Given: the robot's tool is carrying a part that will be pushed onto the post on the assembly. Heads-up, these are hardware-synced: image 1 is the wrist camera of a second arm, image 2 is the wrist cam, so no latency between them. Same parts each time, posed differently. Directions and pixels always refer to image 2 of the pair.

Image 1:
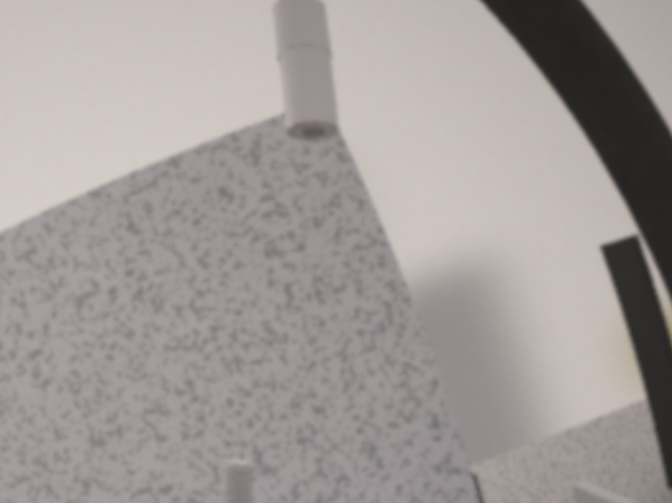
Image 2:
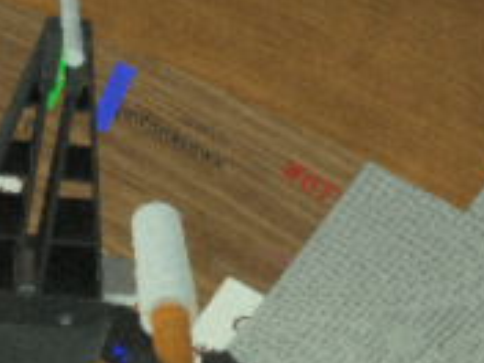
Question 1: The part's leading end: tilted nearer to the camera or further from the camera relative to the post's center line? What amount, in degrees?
Further, 5°
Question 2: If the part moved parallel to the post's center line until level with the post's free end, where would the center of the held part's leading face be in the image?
(128, 58)

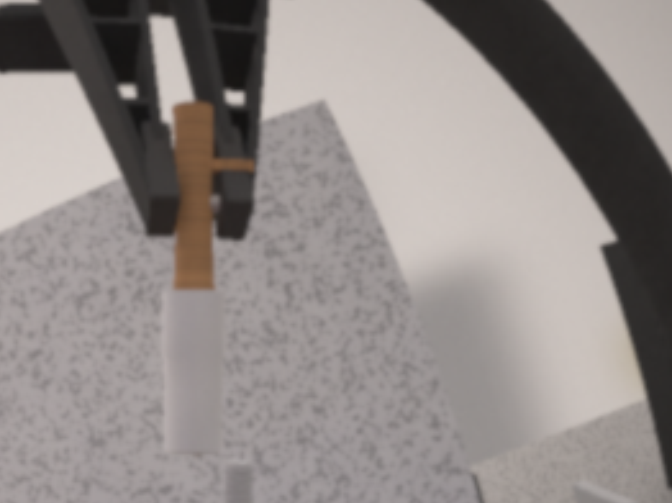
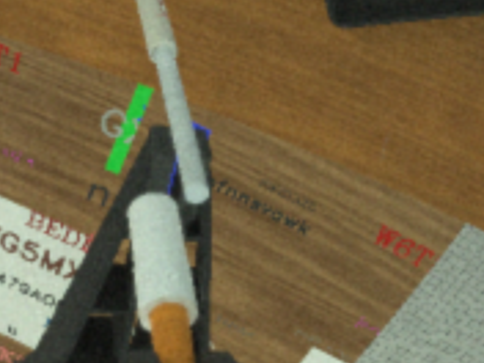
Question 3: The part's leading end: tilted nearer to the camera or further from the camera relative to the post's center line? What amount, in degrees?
0°
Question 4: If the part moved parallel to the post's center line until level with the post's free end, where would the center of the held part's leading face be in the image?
(151, 203)

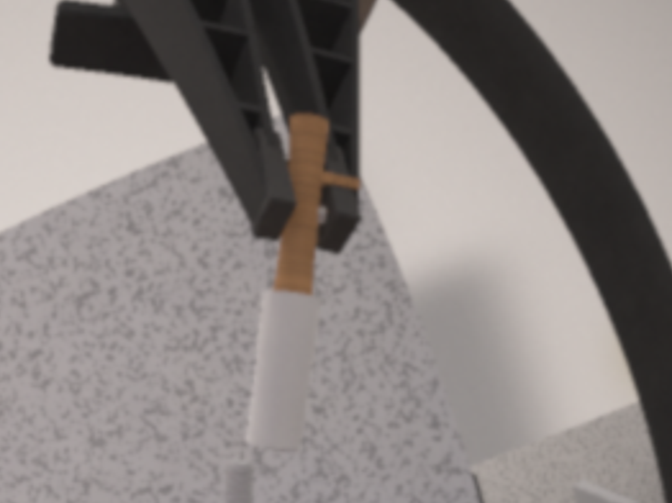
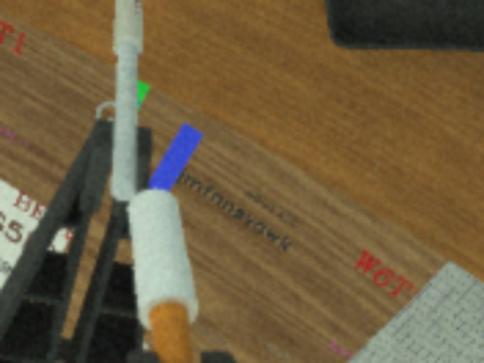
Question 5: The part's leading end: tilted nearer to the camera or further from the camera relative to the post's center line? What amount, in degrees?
Nearer, 1°
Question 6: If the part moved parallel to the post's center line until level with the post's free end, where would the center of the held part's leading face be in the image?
(152, 197)
